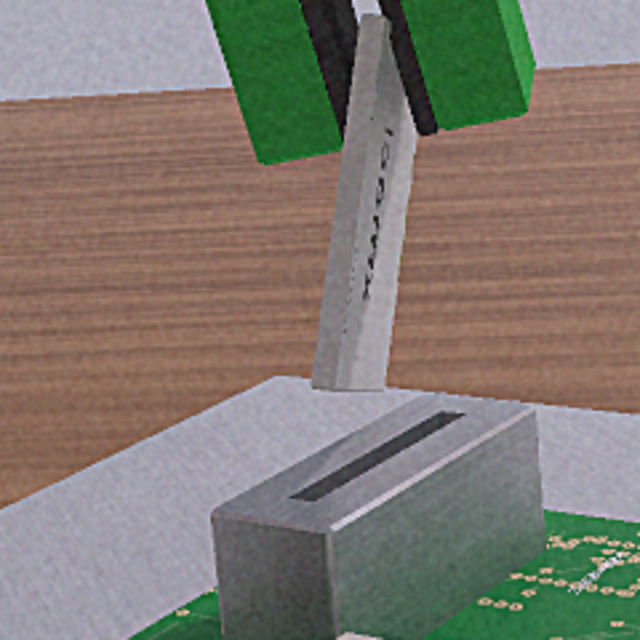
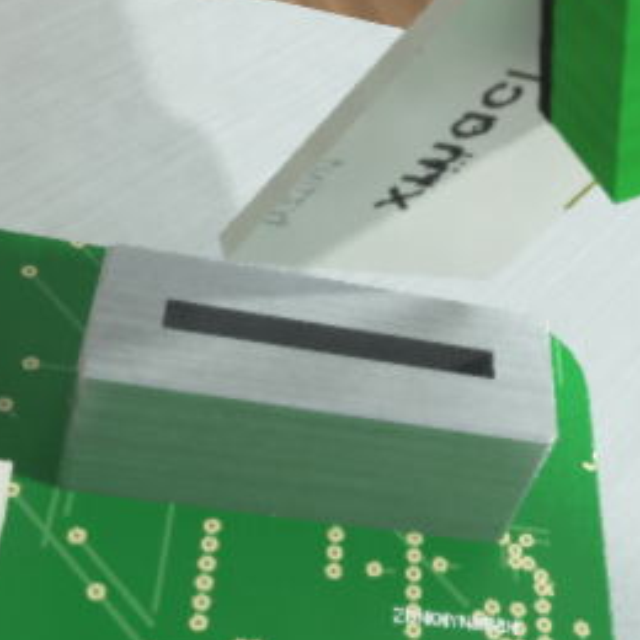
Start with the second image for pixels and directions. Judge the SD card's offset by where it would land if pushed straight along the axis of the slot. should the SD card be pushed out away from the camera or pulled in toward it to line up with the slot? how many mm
pulled in toward the camera, 3.4 mm
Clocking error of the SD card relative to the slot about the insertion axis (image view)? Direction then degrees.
CCW 23 deg
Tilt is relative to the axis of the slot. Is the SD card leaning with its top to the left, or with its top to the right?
Top to the right
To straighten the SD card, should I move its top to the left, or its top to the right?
Top to the left
